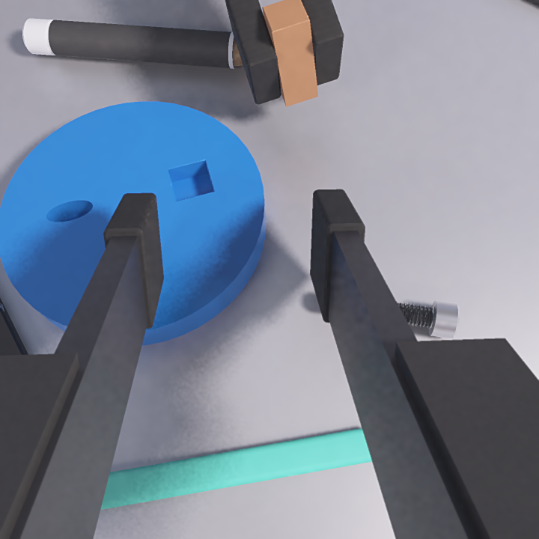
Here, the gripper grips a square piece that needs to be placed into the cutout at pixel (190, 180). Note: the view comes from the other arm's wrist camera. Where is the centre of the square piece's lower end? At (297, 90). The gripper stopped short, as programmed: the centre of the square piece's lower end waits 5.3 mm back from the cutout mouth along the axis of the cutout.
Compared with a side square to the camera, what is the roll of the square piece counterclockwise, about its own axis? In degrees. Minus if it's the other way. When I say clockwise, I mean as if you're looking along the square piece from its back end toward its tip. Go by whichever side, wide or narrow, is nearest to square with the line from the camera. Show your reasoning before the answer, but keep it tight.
Across its tip, its midline runs from (281, 95) to (313, 85)
Square to the camera, that would run from (281, 93) to (314, 87)
So it's rolled about 9° counterclockwise
Answer: 9
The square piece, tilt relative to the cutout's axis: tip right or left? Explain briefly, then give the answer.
Tip at (297, 90)
20 mm back along its center line: (289, 36)
If it were straight, that would be at (298, 36)
The difference has a component of 8.9 px left
At about 3.79 px/mm, that's 8.9 / 3.79 = 2.3 mm
Its back end leans asin(2.3 / 20) = 7° that way, so its tip points right
Answer: Right
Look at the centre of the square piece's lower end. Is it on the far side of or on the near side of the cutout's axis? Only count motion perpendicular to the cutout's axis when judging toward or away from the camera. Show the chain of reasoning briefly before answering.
Tip at (297, 90), cutout at (190, 180)
Gap along the axis ≈ 5.3 mm
Pushed straight in, it lands at (297, 102)
Its miss has a component of 64.2 px to the far side
Scale that way ≈ 2.74 px/mm
Offset = 64.2 / 2.74 = 23.4 mm
Answer: Far side
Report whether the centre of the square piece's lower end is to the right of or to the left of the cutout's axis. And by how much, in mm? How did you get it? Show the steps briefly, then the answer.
Tip at (297, 90), cutout at (190, 180)
Gap along the axis ≈ 5.3 mm
Pushed straight in, it lands at (297, 102)
Its miss has a component of 115.4 px right
Scale that way ≈ 3.38 px/mm
Offset = 115.4 / 3.38 = 34.1 mm
Answer: Right, 34.1 mm
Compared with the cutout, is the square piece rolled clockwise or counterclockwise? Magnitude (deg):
0°
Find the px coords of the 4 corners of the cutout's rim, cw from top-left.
(167, 169), (205, 159), (214, 191), (175, 201)
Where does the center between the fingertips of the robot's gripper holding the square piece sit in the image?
(296, 73)
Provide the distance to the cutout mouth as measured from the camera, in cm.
16.3 cm
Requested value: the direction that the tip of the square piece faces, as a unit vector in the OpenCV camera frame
[0.16, 0.42, 0.89]
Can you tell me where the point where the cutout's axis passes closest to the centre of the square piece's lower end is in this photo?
(187, 169)
